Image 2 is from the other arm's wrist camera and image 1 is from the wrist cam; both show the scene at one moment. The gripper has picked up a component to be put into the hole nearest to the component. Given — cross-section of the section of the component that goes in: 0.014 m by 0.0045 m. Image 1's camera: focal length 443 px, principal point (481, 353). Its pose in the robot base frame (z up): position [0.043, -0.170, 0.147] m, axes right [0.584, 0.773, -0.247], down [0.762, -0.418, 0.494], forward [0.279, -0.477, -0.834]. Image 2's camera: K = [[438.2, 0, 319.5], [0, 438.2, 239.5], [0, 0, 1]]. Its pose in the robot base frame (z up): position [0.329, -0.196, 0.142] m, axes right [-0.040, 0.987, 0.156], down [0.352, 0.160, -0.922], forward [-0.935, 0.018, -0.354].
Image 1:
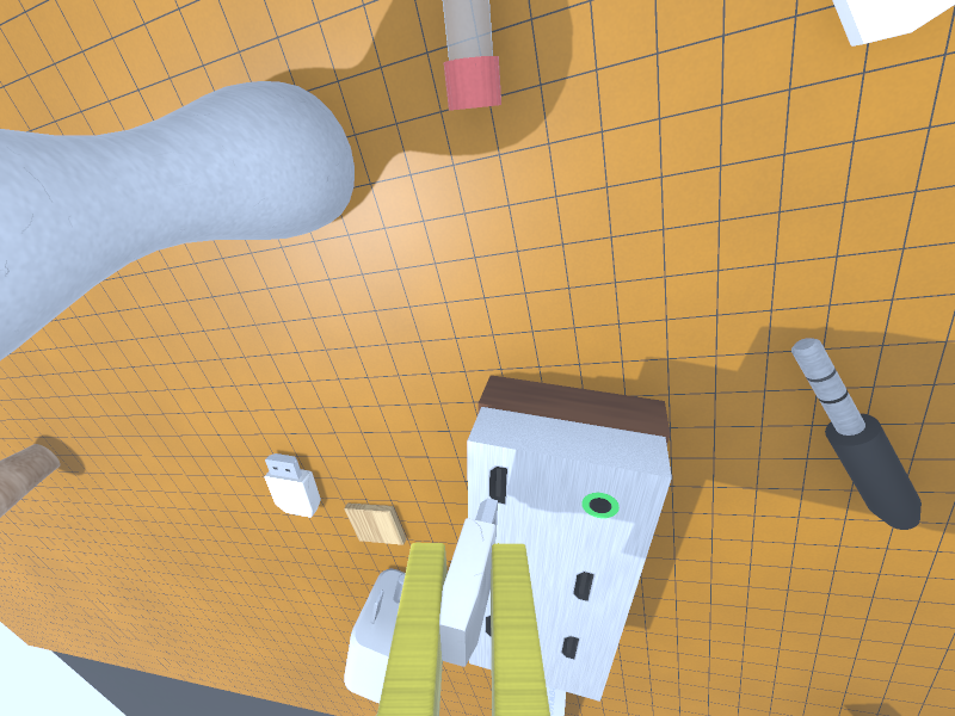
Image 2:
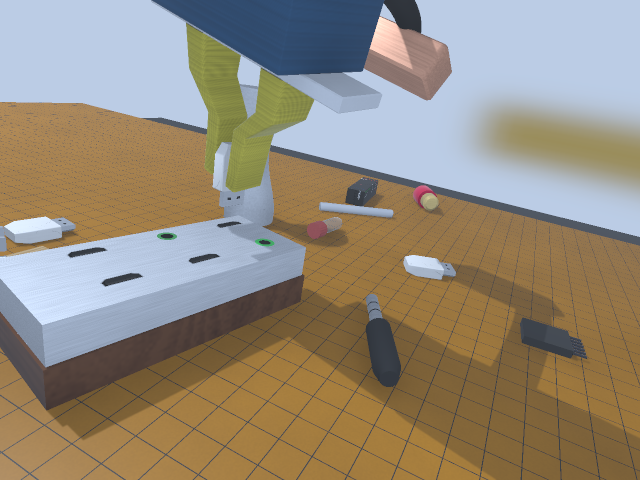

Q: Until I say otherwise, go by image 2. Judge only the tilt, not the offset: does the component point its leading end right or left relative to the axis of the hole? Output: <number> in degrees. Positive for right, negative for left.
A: 0
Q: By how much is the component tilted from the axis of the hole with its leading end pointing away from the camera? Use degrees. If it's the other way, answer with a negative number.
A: 0
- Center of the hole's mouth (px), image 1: (497, 485)
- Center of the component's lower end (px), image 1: (488, 516)
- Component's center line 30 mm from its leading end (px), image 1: (456, 633)
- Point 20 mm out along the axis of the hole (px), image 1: (480, 545)
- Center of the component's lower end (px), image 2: (230, 204)
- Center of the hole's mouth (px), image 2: (228, 224)
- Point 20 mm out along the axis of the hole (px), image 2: (231, 188)
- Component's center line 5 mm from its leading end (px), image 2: (231, 195)
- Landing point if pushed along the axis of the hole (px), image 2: (228, 224)
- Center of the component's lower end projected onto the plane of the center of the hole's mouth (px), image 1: (498, 485)
